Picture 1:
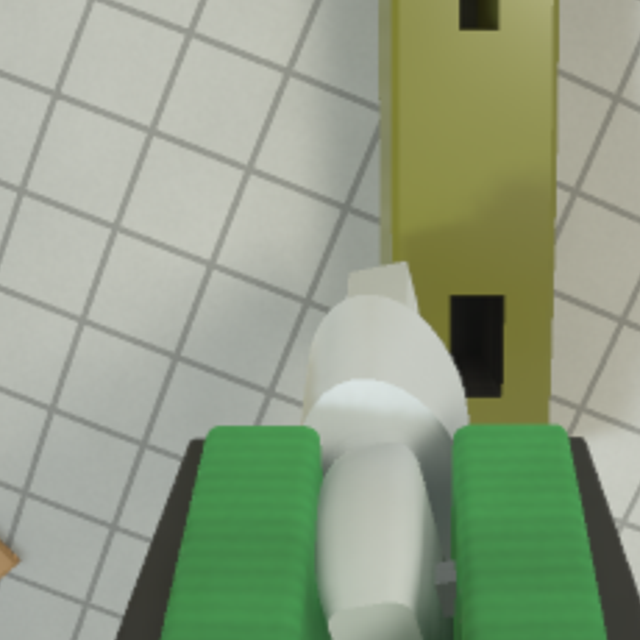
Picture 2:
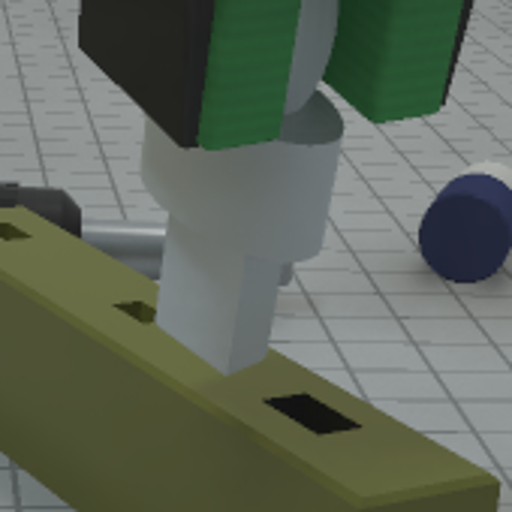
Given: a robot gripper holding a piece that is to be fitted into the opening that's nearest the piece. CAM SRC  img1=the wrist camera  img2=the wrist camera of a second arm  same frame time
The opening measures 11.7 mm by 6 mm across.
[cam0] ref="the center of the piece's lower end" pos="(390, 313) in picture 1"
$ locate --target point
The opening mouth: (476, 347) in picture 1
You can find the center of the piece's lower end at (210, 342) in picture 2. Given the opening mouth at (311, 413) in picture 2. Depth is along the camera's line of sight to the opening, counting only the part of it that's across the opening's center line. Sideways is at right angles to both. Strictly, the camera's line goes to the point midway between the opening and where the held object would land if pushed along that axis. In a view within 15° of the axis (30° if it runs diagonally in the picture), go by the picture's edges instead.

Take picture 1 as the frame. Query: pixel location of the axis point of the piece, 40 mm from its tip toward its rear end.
(386, 588)
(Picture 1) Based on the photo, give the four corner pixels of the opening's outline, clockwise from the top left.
(449, 295), (504, 294), (502, 397), (448, 398)
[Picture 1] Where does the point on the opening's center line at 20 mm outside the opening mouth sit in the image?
(505, 406)
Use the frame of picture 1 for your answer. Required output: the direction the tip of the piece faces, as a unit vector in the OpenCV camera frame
[0.01, -0.51, 0.86]
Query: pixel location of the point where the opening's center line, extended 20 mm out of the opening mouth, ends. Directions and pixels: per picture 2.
(324, 234)
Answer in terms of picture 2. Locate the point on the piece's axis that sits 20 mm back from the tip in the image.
(234, 178)
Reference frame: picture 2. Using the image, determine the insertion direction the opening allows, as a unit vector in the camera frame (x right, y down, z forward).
[-0.07, 0.90, 0.44]
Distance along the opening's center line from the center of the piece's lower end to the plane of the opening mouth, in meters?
0.007 m
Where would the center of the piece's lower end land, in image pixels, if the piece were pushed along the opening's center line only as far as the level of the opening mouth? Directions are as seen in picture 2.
(206, 408)
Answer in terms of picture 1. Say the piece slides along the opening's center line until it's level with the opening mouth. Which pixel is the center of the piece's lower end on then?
(386, 296)
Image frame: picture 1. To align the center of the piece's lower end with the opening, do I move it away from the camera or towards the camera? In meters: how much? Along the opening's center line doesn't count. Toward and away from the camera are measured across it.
Away, 0.009 m
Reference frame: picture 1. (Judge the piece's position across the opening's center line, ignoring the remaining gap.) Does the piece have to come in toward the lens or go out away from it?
out
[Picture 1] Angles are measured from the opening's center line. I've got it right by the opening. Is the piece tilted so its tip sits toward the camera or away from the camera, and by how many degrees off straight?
Tip toward the camera, 13.3°
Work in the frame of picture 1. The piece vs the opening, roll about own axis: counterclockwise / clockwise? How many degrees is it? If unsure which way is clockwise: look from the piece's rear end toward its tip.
Counterclockwise, 13.1°
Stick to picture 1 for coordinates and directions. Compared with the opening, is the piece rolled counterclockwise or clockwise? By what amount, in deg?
Counterclockwise, 13.1°
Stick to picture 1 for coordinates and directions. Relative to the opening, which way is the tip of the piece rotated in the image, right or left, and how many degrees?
Right, 9.1 degrees
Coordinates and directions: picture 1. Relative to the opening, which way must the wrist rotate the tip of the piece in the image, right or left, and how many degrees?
Left, 9.1 degrees
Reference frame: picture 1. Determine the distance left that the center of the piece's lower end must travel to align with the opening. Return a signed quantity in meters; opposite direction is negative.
-0.007
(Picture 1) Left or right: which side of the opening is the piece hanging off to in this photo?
left
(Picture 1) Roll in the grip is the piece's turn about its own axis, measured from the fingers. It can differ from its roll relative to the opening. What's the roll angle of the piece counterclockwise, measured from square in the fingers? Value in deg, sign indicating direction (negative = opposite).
12.2
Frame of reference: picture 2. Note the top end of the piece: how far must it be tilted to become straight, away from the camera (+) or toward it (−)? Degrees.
15.3°
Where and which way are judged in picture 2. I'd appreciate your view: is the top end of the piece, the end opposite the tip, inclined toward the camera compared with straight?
Yes
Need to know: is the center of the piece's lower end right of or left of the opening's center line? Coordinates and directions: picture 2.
Left
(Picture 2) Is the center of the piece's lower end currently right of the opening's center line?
No
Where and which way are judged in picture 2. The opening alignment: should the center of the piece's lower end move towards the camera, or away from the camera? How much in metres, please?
0.000 m
